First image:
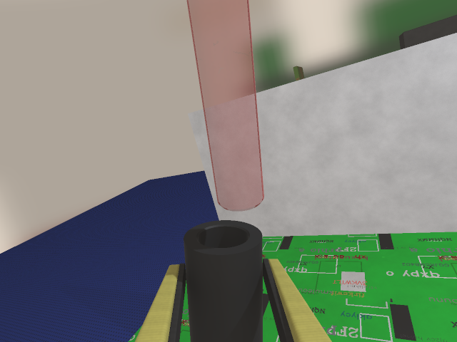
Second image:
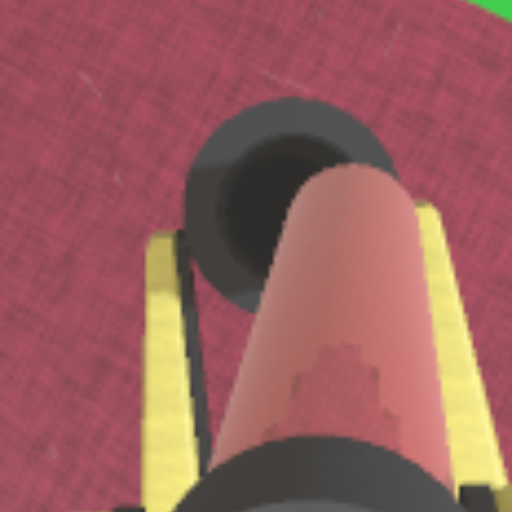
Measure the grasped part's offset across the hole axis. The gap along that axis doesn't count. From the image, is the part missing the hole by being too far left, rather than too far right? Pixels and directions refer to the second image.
No

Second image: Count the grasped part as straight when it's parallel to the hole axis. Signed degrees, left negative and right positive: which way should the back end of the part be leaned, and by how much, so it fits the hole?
+5°

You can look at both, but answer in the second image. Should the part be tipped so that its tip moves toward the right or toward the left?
Its tip should move toward the left.

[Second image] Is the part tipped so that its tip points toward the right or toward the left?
Its tip points toward the right.

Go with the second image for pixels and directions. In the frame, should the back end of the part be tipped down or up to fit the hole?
up

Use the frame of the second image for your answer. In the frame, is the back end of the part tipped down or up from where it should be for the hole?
down

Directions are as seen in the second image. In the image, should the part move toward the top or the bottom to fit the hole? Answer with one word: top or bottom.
top

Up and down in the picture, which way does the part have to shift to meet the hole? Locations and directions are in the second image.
Up

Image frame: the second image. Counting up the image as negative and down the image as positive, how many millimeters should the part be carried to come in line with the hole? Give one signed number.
-2.2 mm
